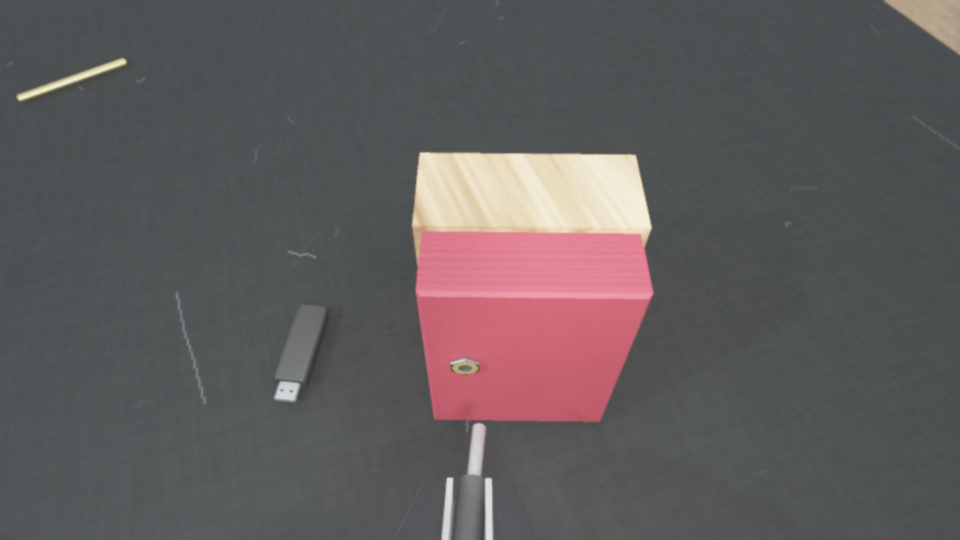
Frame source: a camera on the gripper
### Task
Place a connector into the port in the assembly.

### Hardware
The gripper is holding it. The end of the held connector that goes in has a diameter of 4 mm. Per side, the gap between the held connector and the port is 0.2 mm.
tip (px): [479, 425]
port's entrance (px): [465, 368]
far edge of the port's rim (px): [465, 371]
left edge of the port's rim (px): [458, 368]
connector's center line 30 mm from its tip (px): [468, 524]
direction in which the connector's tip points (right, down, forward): [0.09, -0.68, 0.73]
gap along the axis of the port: 16.1 mm
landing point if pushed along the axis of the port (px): [480, 377]

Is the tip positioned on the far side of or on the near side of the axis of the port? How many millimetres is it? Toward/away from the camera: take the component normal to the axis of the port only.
far side, 6.0 mm

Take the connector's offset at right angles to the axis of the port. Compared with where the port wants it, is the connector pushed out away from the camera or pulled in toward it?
Pushed out

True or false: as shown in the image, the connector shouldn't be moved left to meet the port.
False

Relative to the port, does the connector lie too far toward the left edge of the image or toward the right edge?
It lies too far toward the right edge.

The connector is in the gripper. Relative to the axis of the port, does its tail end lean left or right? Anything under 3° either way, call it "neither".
left

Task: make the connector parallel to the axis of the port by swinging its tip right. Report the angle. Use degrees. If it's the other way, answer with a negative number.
-5

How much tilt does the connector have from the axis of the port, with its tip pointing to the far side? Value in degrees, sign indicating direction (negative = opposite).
10

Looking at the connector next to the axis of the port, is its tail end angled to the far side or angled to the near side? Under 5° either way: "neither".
near side
